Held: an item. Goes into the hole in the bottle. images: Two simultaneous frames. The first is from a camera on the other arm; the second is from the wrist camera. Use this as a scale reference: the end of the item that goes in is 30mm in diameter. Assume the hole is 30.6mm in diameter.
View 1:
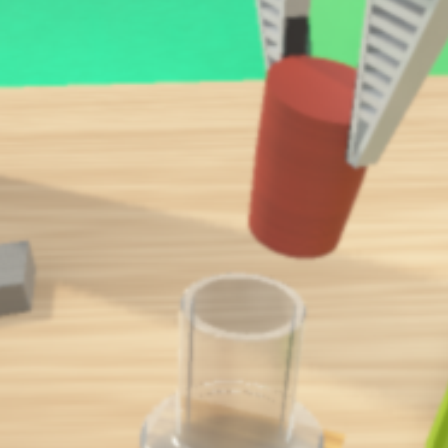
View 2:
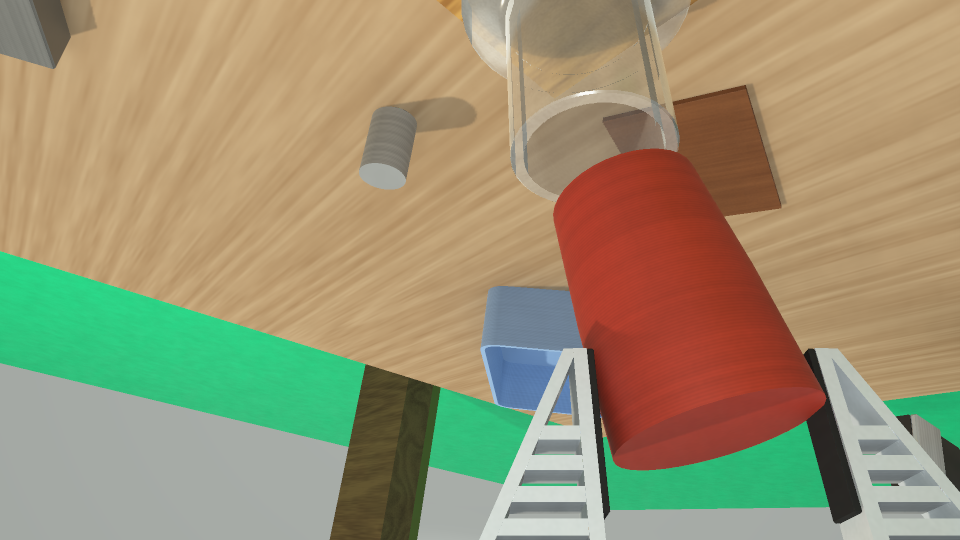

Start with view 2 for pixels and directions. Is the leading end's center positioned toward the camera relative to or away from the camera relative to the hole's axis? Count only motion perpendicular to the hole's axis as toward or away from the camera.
toward
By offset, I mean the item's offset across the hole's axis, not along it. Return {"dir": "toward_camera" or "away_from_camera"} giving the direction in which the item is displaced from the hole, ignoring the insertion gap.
{"dir": "toward_camera"}
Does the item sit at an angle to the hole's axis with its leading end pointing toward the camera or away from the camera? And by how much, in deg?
toward, 2.9°
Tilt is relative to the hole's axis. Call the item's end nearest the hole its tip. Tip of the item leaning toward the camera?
Yes
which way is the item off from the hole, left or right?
right
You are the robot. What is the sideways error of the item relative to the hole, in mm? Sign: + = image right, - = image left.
+4.6 mm
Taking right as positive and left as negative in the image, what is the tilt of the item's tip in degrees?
-10.9°
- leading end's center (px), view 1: (294, 228)
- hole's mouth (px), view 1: (244, 304)
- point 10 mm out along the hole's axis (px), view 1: (246, 275)
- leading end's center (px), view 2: (623, 199)
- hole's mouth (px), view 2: (593, 154)
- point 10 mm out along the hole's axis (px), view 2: (598, 190)
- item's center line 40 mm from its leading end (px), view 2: (704, 402)
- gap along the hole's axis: 23.4 mm
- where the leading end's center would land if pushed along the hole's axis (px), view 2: (610, 108)
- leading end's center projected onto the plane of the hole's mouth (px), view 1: (287, 298)
